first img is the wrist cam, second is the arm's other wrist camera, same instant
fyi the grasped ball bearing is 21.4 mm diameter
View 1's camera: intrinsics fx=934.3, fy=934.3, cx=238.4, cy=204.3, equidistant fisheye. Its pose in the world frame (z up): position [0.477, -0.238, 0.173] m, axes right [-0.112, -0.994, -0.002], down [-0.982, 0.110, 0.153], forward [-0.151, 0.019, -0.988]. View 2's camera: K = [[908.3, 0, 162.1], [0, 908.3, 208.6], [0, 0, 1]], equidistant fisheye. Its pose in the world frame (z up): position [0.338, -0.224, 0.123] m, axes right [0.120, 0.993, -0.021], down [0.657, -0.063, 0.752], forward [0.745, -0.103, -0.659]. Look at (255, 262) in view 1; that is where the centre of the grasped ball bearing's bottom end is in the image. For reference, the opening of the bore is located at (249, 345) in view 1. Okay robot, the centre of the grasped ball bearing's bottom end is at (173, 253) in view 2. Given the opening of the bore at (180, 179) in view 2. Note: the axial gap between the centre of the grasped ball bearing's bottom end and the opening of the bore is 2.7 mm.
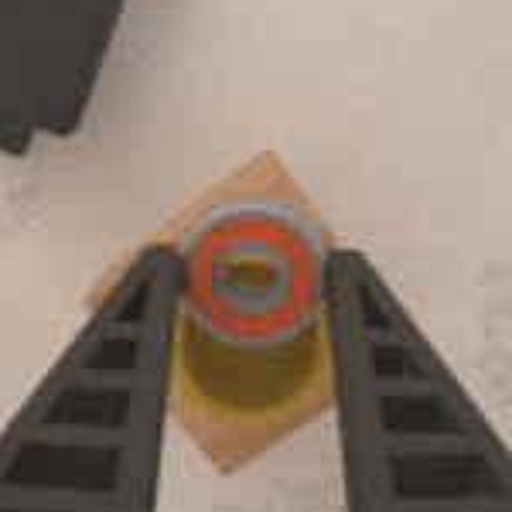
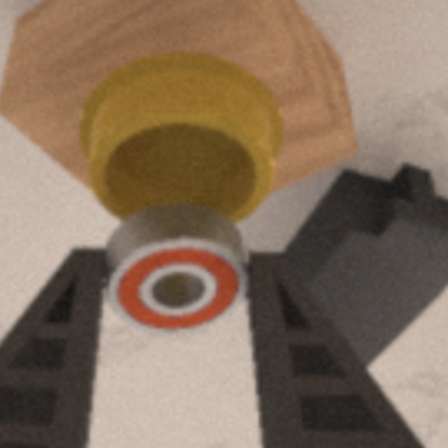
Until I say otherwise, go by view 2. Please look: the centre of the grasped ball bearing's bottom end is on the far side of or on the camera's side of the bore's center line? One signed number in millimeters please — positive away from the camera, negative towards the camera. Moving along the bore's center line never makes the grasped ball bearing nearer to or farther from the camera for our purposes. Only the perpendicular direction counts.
13.9
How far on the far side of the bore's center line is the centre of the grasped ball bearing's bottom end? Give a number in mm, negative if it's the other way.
13.9
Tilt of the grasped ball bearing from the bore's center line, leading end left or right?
Left
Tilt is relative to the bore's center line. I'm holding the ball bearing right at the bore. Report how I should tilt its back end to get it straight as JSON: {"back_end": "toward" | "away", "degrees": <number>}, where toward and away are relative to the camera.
{"back_end": "away", "degrees": 5.6}
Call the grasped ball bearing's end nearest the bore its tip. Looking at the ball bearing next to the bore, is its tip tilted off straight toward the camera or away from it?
Its tip is tilted off away from the camera.
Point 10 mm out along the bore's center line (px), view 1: (250, 365)
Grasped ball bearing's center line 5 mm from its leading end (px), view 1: (253, 272)
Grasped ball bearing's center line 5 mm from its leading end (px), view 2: (176, 277)
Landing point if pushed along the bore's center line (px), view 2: (174, 240)
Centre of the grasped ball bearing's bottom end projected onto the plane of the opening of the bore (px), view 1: (255, 258)
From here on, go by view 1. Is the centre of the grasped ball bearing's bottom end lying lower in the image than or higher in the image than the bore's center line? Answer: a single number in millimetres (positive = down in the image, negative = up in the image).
-13.9
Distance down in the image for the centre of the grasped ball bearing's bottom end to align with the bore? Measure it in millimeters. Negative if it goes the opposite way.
13.9
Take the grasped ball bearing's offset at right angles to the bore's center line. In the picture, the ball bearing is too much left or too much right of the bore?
Too much right
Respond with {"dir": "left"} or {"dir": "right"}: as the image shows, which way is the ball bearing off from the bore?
{"dir": "right"}
